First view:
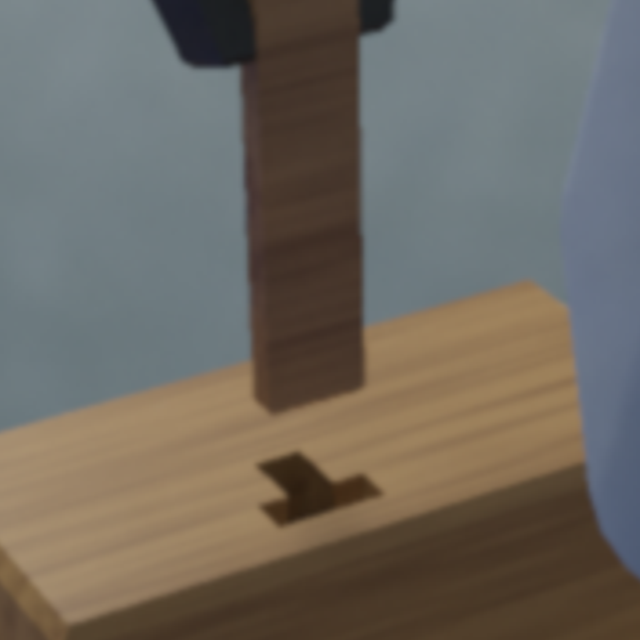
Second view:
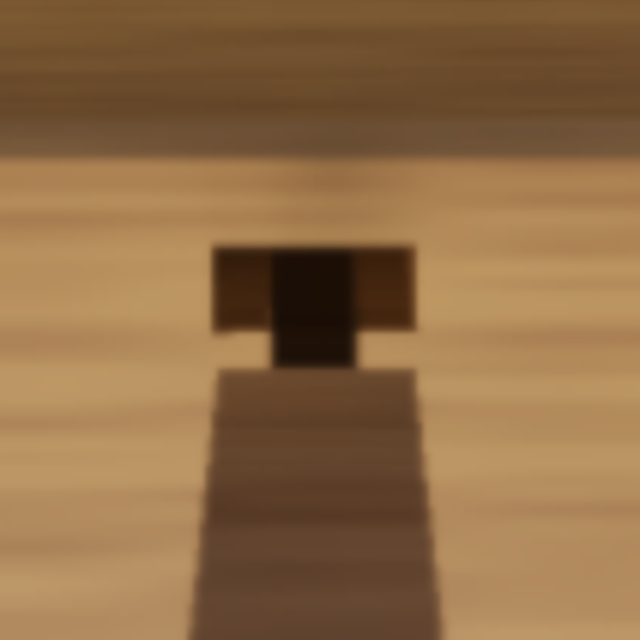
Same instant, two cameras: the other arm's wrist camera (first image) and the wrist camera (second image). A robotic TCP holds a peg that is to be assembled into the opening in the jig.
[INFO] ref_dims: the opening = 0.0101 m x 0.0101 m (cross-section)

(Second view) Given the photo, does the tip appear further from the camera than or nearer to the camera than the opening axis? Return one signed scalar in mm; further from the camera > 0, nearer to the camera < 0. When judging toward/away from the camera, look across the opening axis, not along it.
1.5

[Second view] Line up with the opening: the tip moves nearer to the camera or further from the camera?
nearer

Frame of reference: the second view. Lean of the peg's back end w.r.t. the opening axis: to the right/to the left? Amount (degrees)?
left, 1°
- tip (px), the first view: (292, 383)
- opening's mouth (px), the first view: (304, 483)
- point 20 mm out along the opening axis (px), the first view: (296, 274)
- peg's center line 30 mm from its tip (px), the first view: (282, 50)
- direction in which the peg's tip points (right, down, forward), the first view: [0.03, 0.84, 0.54]
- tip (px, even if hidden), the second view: (316, 466)
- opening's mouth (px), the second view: (314, 354)
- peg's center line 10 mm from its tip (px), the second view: (316, 573)
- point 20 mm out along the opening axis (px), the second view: (320, 544)
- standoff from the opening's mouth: 9.0 mm
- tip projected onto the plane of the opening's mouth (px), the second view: (314, 386)
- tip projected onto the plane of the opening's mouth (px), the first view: (296, 475)
